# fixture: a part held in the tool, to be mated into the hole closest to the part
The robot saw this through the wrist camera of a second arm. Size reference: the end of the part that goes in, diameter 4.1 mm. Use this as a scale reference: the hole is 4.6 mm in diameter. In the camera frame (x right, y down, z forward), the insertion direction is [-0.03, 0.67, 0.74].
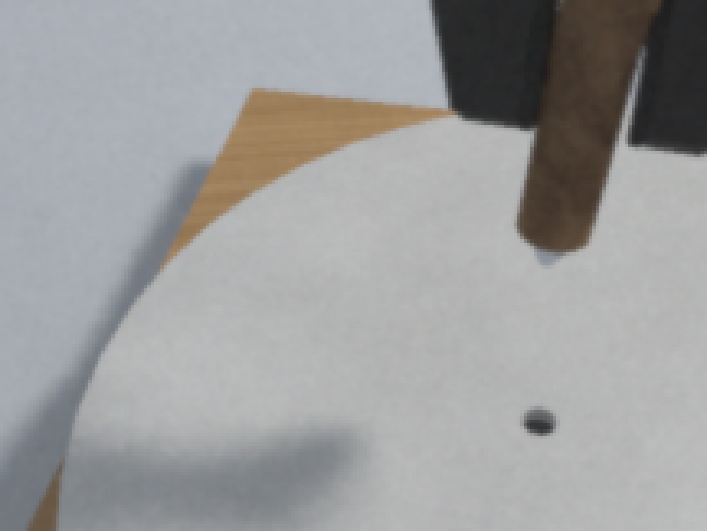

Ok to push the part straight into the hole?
Not yet. Tilt the part's back end 4 deg left, pivoting on its tip. Shift the part 2 mm right and 3 mm to the near side. Then push it straight in.
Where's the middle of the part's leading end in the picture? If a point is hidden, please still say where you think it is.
[546, 261]
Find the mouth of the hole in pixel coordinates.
[539, 421]
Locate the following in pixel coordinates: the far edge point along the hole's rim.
[541, 408]
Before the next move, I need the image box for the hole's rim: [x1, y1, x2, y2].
[521, 408, 557, 435]
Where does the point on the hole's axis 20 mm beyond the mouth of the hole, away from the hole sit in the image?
[558, 307]
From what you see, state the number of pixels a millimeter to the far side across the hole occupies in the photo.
5.8
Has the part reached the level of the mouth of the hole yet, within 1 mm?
No
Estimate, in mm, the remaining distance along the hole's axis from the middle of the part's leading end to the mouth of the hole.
24 mm
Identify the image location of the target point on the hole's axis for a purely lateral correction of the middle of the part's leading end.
[562, 281]
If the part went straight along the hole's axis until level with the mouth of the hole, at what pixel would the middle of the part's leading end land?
[525, 402]
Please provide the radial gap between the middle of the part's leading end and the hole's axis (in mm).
4 mm
